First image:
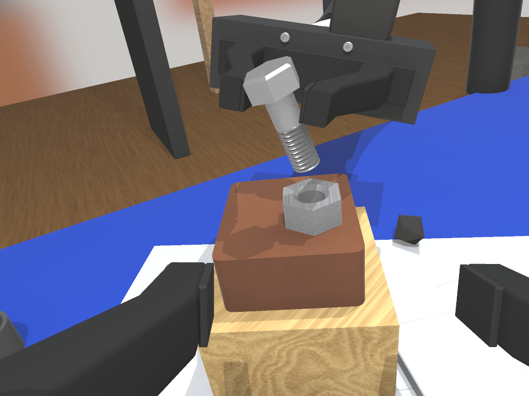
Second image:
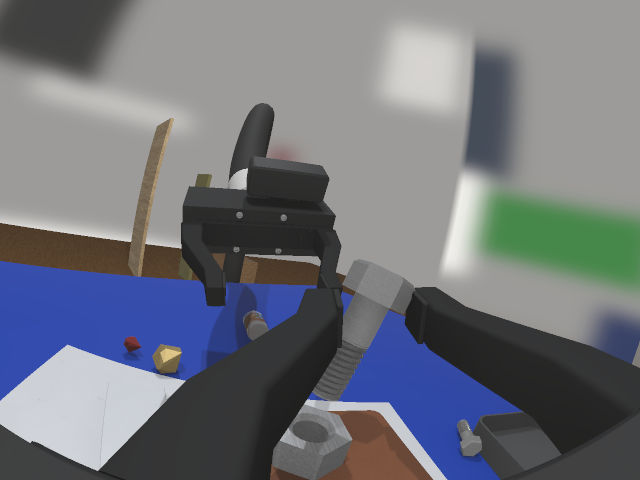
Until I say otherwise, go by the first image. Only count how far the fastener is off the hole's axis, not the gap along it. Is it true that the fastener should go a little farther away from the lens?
Yes
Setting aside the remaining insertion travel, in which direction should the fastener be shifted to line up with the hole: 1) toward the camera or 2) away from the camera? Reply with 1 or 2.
2
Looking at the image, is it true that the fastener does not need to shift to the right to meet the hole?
No
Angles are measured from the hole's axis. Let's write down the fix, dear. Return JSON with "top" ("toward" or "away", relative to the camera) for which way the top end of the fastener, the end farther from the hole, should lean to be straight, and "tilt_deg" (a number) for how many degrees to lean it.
{"top": "away", "tilt_deg": 4}
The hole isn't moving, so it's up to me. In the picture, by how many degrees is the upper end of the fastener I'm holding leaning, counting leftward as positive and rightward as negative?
16°
